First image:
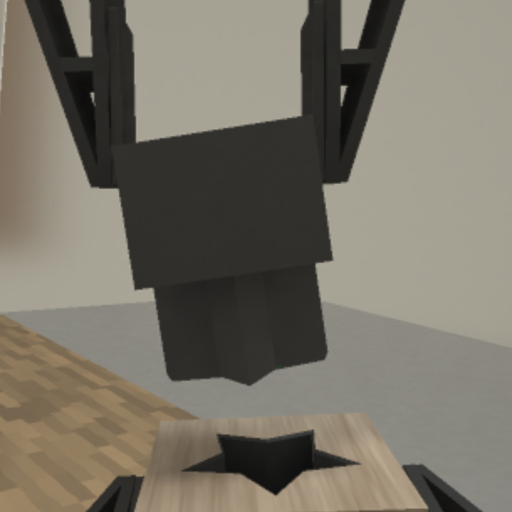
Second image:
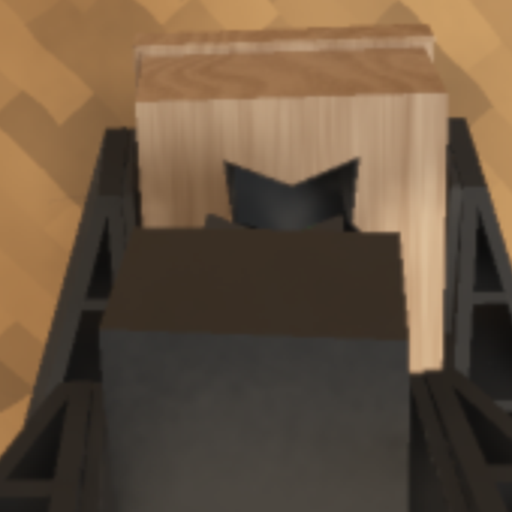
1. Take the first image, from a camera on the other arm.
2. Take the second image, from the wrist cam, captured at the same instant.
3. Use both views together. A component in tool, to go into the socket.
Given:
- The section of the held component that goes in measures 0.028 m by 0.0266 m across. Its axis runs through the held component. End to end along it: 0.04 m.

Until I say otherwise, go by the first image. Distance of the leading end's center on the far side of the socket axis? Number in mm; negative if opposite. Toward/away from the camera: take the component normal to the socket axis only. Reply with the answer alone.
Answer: 1

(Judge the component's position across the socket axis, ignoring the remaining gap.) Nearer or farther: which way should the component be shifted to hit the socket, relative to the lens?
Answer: Nearer

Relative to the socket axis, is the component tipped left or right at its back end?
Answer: Left

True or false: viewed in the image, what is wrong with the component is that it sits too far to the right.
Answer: False

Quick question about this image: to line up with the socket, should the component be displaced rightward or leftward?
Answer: It should be displaced rightward.
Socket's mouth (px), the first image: (269, 456)
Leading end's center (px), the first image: (247, 364)
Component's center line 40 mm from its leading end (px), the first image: (213, 141)
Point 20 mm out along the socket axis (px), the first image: (263, 345)
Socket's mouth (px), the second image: (292, 241)
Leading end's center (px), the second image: (276, 291)
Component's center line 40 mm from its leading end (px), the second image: (256, 494)
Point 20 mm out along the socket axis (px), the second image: (302, 315)
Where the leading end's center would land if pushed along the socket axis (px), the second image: (271, 233)
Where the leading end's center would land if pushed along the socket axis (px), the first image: (251, 454)

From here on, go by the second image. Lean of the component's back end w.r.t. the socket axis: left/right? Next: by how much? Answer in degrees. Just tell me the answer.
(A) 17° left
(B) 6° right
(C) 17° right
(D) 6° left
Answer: D
